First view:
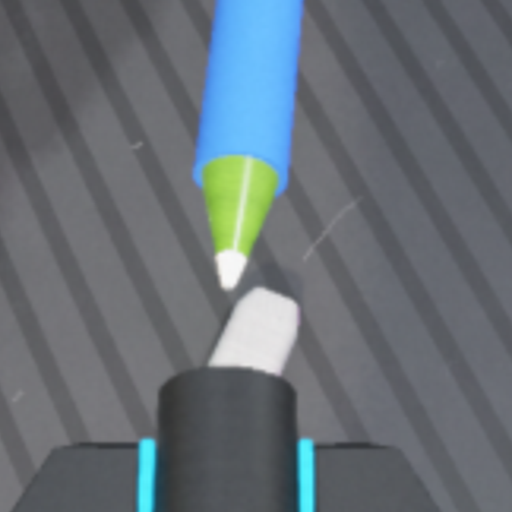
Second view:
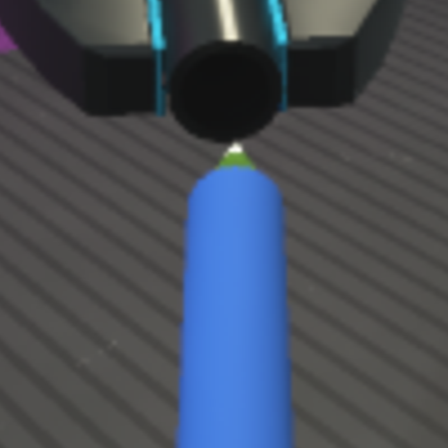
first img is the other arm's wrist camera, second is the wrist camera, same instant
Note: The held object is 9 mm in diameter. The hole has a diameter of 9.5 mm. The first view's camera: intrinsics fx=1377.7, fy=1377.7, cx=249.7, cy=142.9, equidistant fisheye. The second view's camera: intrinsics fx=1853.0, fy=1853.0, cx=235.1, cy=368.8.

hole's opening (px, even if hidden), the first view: [227, 398]
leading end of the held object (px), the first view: [228, 287]
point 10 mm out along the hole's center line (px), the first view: [228, 300]
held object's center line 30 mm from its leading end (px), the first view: [256, 33]
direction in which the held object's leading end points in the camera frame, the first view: [-0.09, 0.82, -0.57]
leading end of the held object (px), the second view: [235, 149]
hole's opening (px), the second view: [225, 92]
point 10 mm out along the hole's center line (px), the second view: [233, 141]
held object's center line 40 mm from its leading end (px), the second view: [235, 380]
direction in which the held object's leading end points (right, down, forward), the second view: [0.00, -0.57, 0.82]
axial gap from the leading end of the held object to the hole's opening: 11.4 mm
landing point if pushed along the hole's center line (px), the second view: [225, 92]
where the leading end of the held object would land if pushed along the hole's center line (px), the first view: [226, 398]

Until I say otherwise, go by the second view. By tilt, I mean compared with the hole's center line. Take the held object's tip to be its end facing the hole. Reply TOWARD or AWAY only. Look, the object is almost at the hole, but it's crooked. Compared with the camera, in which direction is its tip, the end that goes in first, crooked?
AWAY

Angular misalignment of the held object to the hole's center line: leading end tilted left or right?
right

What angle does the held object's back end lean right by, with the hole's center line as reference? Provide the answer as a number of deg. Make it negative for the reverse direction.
-4

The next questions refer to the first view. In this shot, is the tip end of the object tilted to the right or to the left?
It's tilted to the left.
